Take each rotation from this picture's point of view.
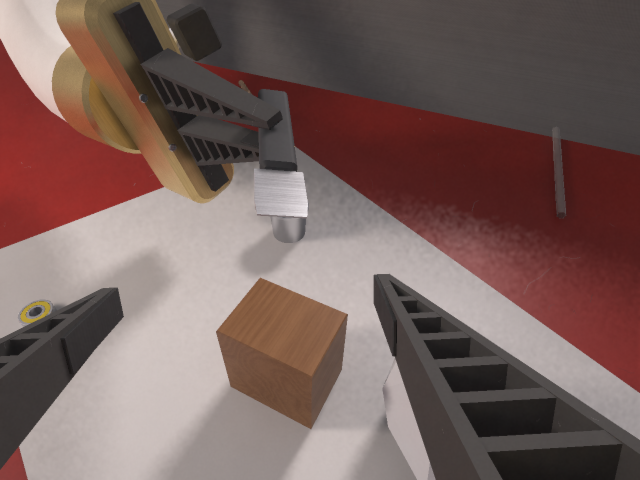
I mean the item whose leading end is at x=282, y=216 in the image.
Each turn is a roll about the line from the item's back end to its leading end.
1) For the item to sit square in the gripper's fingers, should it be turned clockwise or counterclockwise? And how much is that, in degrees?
24° counterclockwise
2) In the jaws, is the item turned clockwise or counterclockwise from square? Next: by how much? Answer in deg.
24° clockwise
